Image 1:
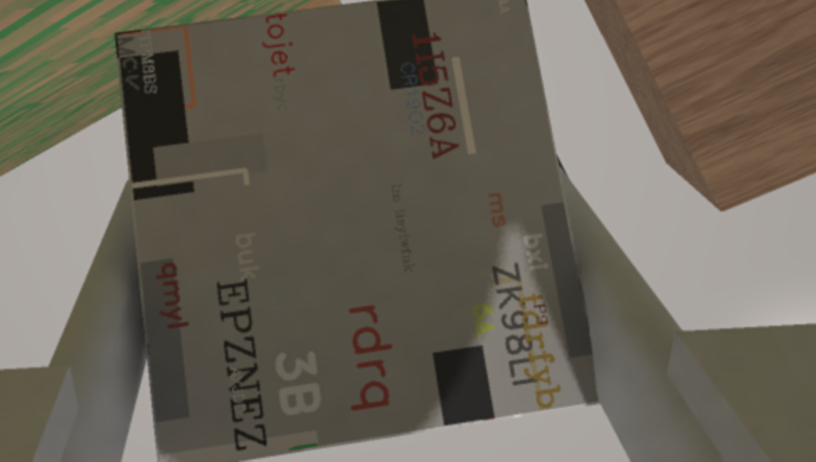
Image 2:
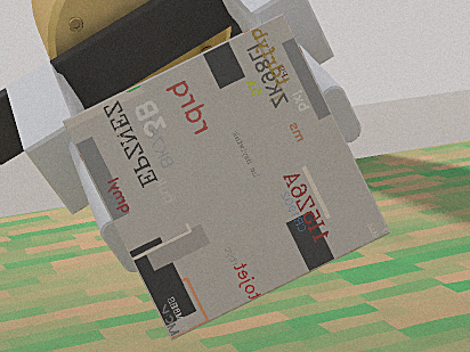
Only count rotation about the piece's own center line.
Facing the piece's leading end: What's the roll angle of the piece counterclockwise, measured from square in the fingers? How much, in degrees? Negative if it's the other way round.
-5

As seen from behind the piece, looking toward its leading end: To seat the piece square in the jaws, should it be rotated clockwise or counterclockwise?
Clockwise

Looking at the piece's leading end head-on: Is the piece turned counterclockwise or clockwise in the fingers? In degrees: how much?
5 deg clockwise
